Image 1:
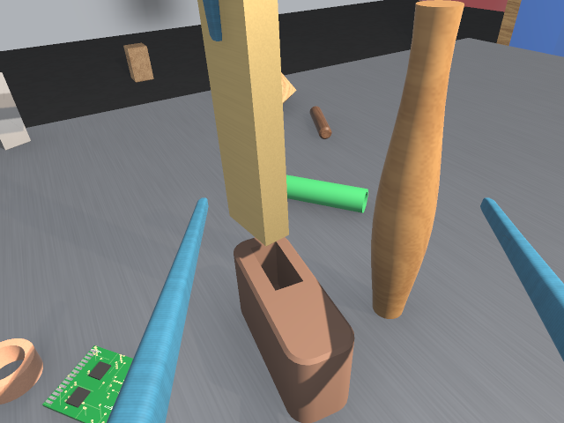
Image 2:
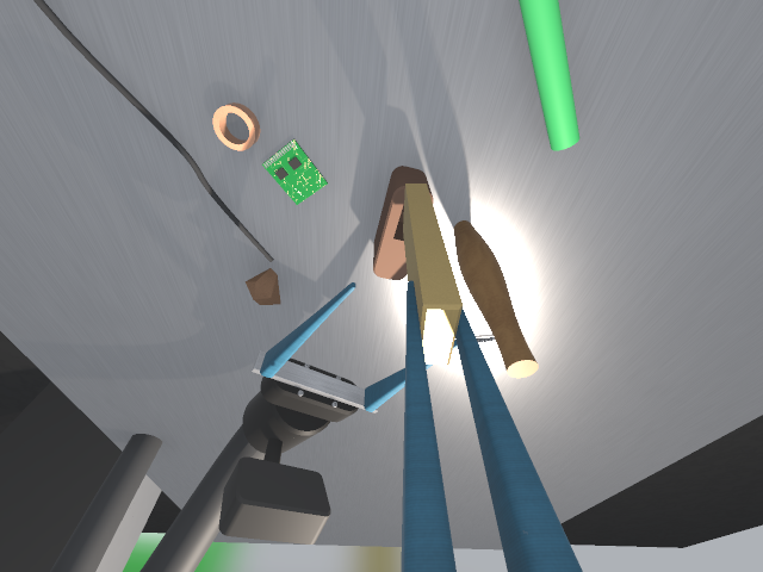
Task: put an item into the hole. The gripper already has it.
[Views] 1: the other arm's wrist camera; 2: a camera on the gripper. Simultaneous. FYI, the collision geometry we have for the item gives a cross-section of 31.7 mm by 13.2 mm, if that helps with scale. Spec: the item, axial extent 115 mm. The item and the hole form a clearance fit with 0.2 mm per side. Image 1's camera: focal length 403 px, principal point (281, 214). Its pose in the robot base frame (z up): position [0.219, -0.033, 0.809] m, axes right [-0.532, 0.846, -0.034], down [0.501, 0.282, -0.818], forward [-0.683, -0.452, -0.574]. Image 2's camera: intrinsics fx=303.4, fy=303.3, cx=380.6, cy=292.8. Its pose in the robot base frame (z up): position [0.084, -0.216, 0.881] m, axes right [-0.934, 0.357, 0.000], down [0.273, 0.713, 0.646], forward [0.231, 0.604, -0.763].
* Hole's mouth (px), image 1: (275, 263)
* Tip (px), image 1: (258, 226)
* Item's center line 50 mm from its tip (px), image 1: (248, 129)
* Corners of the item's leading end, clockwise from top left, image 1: (233, 217), (251, 210), (285, 236), (266, 246)
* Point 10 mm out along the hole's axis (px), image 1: (274, 247)
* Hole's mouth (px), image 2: (408, 221)
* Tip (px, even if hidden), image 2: (414, 207)
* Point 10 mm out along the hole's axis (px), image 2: (409, 228)
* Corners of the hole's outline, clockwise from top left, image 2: (405, 198), (424, 203), (410, 242), (393, 238)
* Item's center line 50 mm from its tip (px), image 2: (421, 246)
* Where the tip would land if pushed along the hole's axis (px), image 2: (412, 200)
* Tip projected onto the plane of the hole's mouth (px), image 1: (259, 245)

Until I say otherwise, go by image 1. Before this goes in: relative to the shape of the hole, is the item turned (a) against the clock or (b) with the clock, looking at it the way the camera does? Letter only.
a

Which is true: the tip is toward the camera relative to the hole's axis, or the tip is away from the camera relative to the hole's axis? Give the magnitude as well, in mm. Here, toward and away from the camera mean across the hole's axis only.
Away, 14.8 mm

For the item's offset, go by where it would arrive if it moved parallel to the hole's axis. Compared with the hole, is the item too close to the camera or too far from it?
Too far

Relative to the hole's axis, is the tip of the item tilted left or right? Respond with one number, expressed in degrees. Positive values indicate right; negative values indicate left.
+0.9

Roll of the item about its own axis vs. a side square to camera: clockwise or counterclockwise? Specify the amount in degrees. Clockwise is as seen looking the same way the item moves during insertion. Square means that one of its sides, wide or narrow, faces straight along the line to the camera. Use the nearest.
Counterclockwise, 30.8°

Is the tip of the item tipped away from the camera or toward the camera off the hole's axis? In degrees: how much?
Toward, 0.4°

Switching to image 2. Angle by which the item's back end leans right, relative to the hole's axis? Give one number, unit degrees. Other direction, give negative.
-0.3
